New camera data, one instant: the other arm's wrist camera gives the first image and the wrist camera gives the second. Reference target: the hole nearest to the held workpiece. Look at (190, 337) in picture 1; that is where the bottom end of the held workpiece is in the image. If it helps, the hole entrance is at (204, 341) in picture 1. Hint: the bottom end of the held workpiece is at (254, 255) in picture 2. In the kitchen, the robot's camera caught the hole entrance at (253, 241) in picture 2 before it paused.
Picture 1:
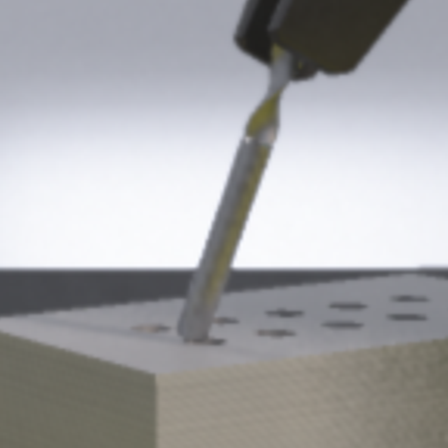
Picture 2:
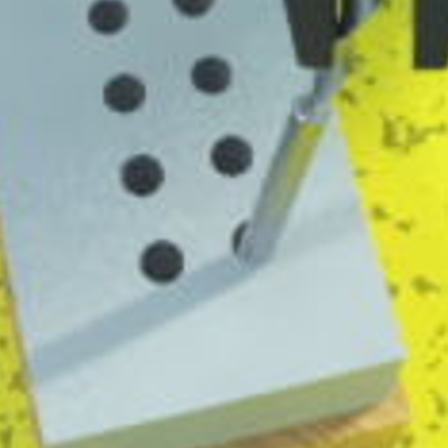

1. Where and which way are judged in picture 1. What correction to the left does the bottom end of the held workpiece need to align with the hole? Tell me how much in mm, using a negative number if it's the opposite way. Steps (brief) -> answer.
Bottom at (190, 337), hole at (204, 341)
Gap along the axis ≈ 0.7 mm
Pushed straight in, it lands at (190, 342)
Its miss has a component of 14.8 px to the left
Scale that way ≈ 8.54 px/mm
Offset = 14.8 / 8.54 = 1.7 mm
=> -1.7
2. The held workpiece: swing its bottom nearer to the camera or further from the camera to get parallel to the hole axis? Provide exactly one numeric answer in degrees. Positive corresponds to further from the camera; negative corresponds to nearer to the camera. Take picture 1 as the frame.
-4
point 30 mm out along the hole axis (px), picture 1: (200, 97)
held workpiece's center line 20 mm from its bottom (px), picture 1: (242, 184)
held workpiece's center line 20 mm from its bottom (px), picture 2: (298, 142)
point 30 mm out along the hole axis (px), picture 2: (262, 128)
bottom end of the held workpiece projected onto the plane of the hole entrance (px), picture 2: (253, 257)
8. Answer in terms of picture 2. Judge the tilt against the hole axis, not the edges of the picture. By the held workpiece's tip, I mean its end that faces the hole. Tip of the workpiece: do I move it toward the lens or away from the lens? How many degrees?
Away from the lens, 16°
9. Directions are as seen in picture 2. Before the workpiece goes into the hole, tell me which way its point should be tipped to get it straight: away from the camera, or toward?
Away
